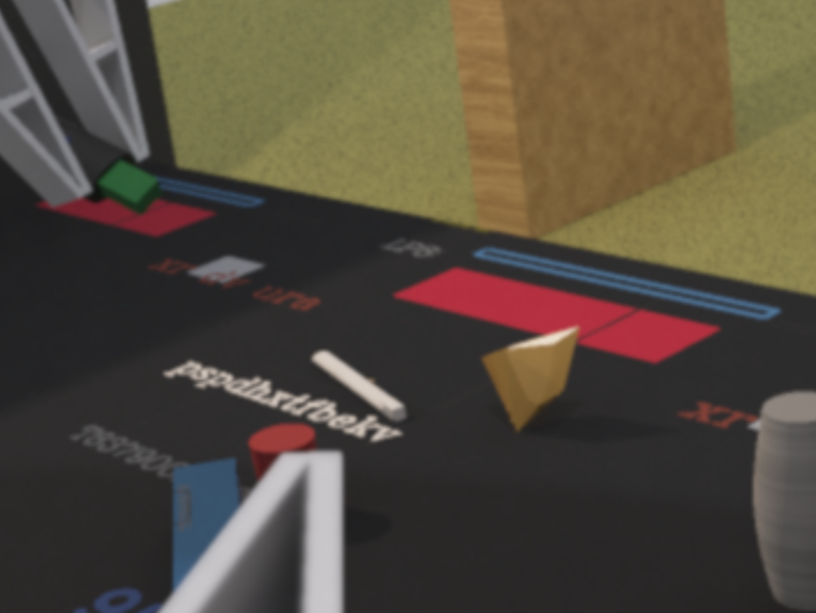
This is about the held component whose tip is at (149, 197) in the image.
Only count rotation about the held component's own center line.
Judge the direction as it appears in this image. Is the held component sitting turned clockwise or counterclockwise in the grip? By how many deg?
Counterclockwise, 17°

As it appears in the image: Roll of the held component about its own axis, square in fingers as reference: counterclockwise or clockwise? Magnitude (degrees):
Counterclockwise, 17°
